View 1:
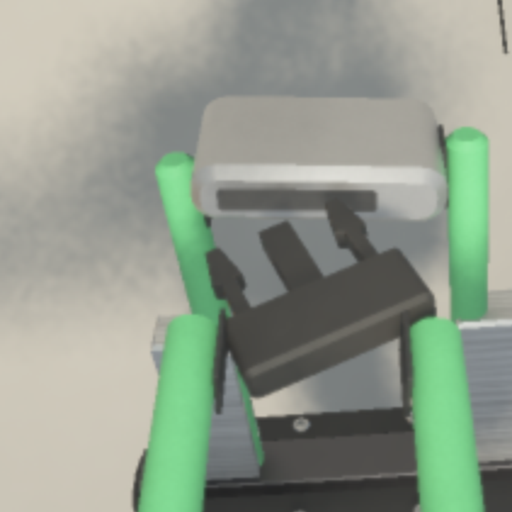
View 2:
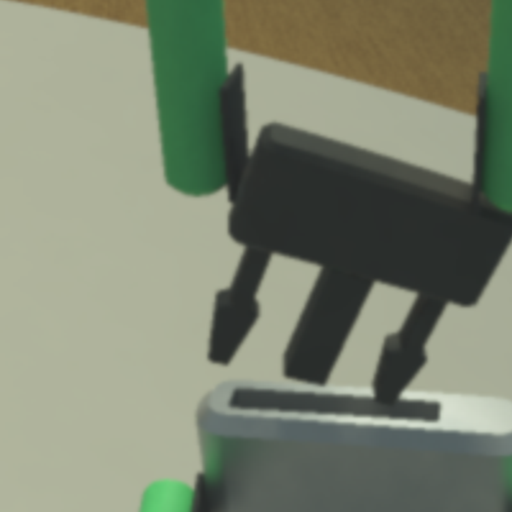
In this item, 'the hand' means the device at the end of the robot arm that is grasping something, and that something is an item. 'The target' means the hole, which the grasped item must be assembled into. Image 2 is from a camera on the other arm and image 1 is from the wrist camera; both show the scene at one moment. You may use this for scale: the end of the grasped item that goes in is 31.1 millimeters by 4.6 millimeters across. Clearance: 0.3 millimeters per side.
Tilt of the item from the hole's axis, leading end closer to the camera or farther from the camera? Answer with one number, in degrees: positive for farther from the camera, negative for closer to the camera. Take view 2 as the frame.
2
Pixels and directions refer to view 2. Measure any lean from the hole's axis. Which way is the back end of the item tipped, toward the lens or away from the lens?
Toward the lens
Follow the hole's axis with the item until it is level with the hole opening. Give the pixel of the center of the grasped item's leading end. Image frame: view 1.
(276, 211)
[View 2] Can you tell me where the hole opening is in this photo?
(334, 404)
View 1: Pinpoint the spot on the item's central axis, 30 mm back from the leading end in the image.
(333, 330)
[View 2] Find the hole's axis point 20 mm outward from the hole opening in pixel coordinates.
(331, 289)
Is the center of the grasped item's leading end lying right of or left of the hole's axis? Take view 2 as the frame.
Left
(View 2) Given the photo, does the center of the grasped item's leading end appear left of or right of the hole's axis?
Left
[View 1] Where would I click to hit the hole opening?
(296, 200)
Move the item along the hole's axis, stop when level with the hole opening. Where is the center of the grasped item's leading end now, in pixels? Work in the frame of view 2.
(304, 413)
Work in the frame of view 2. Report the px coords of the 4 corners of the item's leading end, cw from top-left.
(208, 341), (390, 386), (393, 406), (207, 361)
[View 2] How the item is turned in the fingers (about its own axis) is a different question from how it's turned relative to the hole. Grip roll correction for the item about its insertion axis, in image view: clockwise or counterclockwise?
clockwise
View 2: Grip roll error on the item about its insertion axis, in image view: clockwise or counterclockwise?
counterclockwise
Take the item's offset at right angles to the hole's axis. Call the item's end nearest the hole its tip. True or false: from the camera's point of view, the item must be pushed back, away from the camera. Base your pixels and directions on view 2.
True
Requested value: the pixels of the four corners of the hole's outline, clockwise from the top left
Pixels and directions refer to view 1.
(215, 188), (378, 190), (376, 212), (217, 210)
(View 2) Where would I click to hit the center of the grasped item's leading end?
(302, 374)
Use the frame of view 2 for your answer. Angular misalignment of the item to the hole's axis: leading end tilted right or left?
Left
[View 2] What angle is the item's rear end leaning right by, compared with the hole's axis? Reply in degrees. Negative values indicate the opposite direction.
22
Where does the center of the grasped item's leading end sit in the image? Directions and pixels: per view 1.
(274, 233)
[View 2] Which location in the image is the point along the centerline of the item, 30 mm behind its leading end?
(382, 200)
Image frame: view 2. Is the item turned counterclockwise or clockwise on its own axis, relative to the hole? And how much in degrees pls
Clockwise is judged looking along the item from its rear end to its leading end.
Counterclockwise, 12°
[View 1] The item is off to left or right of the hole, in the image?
Left
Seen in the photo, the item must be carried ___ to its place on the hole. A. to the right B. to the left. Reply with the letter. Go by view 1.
A
